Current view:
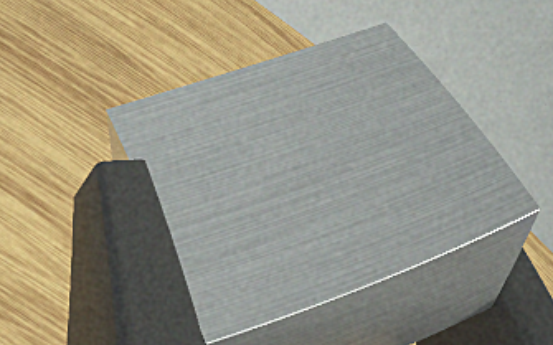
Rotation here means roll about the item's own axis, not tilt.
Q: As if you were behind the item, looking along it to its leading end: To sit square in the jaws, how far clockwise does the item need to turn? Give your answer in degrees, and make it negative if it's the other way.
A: 20

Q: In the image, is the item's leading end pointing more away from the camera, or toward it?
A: away

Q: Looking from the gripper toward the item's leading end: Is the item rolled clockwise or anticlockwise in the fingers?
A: anticlockwise

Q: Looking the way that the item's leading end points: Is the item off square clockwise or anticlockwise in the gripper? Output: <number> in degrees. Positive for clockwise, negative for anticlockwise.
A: -20

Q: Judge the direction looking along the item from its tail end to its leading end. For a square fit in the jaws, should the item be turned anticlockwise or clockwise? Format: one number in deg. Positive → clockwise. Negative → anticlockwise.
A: 20
